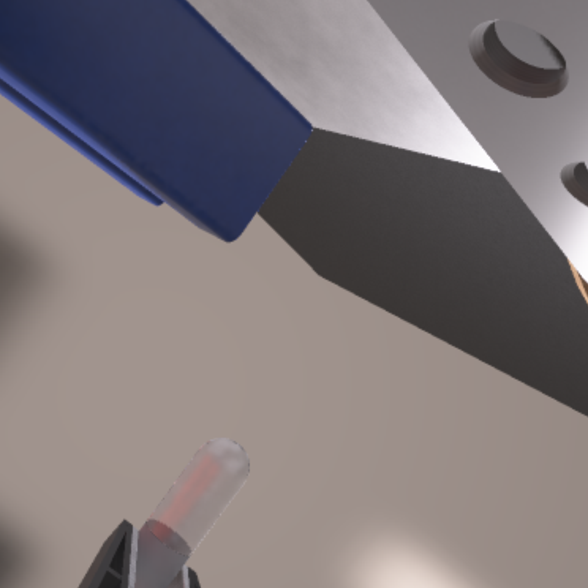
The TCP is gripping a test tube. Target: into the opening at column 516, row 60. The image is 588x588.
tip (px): (237, 443)
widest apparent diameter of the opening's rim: 89 px
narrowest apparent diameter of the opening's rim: 54 px
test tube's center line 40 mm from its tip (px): (143, 572)
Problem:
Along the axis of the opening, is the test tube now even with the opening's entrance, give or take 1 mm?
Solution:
no
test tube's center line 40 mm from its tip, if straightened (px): (138, 567)
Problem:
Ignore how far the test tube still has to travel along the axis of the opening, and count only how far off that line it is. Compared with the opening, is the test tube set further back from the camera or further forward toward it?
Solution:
Further back
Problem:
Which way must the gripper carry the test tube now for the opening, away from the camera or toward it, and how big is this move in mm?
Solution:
Toward the camera, 38.3 mm.
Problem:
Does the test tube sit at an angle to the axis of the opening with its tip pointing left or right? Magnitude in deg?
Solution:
left, 2°
